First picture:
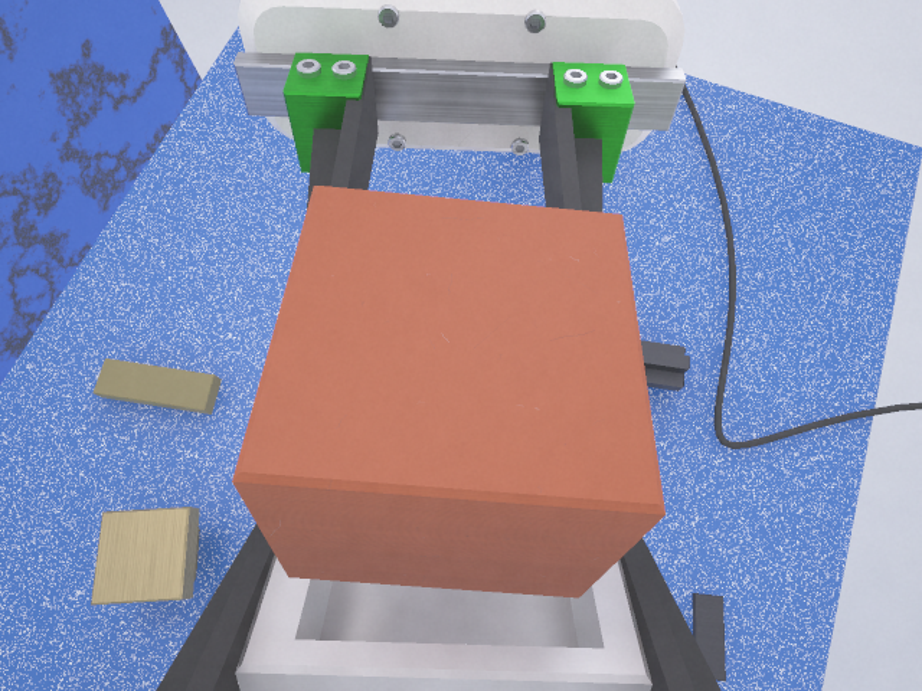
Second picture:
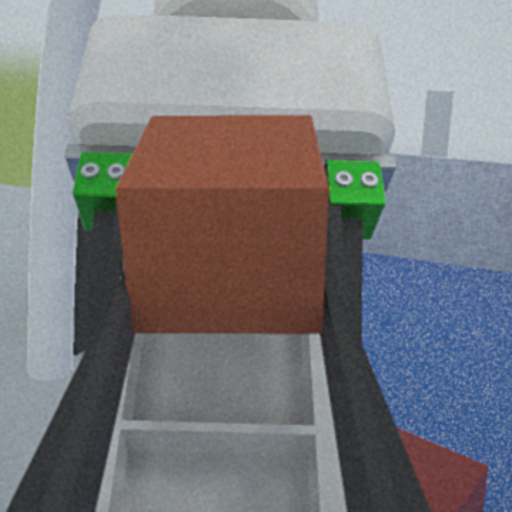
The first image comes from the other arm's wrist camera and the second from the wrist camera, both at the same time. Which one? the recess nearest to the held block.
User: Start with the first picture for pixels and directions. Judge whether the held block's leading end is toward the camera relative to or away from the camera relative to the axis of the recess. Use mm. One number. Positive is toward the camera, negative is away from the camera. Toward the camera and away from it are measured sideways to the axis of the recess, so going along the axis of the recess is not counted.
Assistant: 4.0

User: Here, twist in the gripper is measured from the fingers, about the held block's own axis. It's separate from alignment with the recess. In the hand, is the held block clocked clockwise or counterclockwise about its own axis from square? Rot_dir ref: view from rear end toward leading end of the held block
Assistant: Clockwise

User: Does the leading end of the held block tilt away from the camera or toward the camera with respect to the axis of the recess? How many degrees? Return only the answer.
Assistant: Away, 24.0 deg

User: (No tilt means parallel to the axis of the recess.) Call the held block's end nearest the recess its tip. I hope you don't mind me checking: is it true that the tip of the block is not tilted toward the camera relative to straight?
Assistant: Yes

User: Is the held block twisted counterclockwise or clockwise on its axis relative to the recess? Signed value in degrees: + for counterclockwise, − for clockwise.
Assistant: -0.9

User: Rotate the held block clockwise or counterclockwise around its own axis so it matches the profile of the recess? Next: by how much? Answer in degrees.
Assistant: Counterclockwise, 0.9 deg

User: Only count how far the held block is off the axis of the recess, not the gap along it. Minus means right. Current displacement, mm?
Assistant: 1.9 mm

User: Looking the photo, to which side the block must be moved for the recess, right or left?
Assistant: Right

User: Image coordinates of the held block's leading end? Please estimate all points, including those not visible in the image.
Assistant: [444, 455]

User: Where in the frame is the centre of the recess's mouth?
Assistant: [453, 524]

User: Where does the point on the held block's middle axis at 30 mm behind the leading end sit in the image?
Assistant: [458, 353]

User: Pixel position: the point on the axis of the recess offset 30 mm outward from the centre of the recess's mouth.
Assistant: [458, 393]

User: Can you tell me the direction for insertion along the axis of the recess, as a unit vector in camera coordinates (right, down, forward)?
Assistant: [-0.03, 0.85, 0.52]

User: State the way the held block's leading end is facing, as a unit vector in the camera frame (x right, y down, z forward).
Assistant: [-0.08, 0.57, 0.82]

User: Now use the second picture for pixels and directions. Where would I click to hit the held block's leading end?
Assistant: [230, 281]

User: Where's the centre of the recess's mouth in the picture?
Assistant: [222, 333]

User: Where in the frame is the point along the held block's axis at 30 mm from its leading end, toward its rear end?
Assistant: [227, 172]

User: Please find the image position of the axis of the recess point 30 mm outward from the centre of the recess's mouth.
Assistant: [223, 274]

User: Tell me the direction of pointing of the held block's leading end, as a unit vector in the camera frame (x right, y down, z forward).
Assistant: [0.02, 0.91, 0.41]

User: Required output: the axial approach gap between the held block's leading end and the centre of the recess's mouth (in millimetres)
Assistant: 20.3 mm

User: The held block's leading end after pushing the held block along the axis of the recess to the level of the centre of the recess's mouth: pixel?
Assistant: [229, 320]

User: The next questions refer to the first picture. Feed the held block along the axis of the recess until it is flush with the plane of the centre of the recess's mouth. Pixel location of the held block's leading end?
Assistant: [442, 541]
